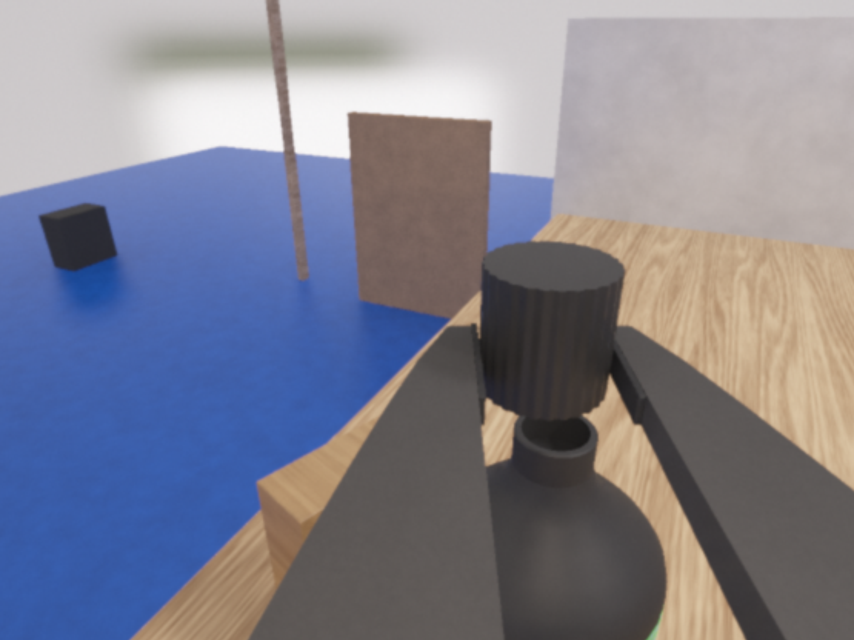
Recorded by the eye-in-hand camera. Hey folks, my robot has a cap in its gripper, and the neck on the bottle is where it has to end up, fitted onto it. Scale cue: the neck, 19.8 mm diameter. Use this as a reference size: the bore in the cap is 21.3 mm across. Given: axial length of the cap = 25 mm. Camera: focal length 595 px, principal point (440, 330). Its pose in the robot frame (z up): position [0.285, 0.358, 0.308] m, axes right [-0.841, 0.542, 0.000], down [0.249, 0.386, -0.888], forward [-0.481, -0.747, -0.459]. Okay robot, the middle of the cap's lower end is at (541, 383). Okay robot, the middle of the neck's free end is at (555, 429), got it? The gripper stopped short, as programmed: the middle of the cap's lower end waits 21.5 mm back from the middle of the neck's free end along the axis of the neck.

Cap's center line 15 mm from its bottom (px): (547, 315)
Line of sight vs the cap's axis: 58.2 degrees
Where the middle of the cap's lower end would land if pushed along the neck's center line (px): (533, 467)
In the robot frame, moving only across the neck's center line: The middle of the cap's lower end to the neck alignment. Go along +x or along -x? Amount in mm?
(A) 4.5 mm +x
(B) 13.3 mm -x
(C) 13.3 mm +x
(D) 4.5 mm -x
B
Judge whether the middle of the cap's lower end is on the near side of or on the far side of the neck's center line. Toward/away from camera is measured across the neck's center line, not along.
Near side
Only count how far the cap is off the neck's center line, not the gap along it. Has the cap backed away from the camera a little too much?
No
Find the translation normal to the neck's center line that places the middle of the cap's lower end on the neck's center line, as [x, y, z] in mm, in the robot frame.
[-13.3, -7.5, 0.0]
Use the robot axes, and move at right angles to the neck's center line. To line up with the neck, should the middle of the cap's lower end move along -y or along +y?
-y
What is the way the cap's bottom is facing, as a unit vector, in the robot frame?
[0.00, 0.00, -1.00]
